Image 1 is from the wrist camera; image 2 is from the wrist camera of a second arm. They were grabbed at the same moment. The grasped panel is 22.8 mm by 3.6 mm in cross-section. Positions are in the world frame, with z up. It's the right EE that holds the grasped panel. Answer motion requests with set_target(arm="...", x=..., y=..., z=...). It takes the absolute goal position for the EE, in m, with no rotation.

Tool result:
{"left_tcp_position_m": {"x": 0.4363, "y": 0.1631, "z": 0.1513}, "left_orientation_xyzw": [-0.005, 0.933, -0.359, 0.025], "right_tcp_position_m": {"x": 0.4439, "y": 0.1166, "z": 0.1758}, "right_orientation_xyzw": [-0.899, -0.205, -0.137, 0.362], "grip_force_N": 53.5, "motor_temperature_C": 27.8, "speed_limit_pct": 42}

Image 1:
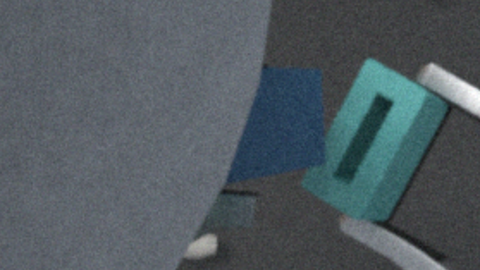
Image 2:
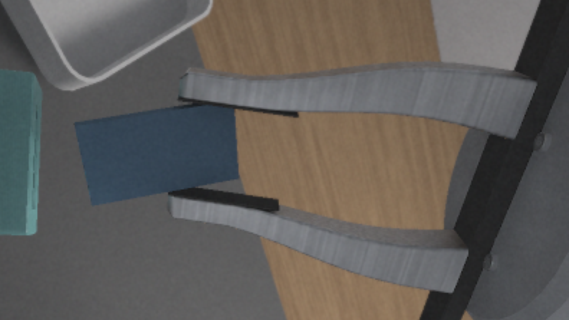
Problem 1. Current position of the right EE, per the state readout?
{"x": 0.4439, "y": 0.1166, "z": 0.1758}
